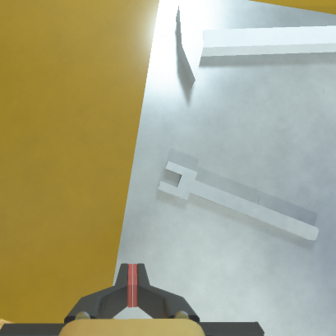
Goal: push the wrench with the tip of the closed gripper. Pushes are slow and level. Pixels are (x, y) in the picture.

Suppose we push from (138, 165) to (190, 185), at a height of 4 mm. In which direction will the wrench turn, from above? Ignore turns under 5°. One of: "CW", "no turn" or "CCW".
no turn
